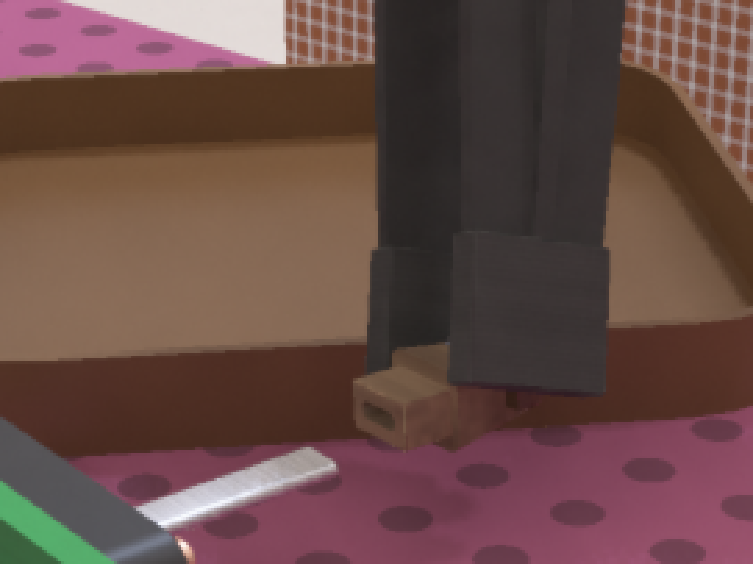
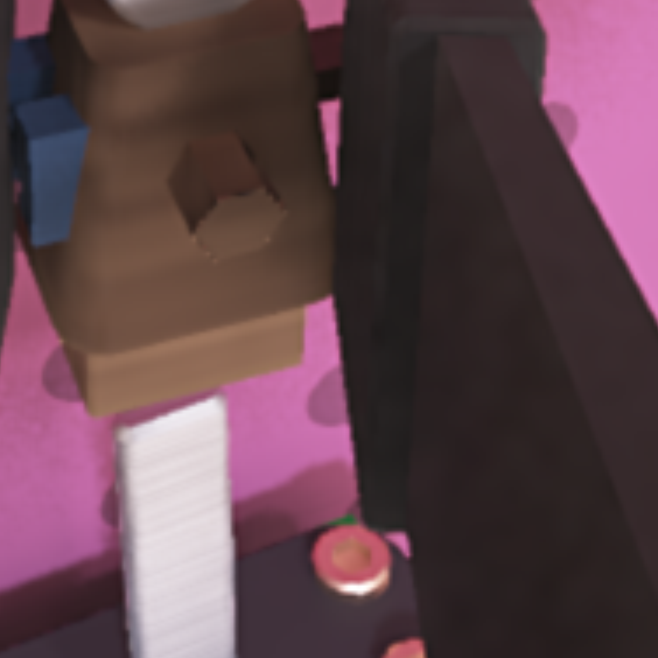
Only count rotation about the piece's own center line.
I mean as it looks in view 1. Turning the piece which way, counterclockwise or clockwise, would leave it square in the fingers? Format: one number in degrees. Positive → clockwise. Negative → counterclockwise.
-20
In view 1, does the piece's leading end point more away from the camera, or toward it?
Toward
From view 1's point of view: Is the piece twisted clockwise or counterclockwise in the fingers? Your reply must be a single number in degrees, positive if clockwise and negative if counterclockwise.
+20
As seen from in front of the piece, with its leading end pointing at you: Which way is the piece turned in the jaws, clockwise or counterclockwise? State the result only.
Clockwise
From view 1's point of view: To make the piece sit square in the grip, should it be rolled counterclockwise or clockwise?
Counterclockwise
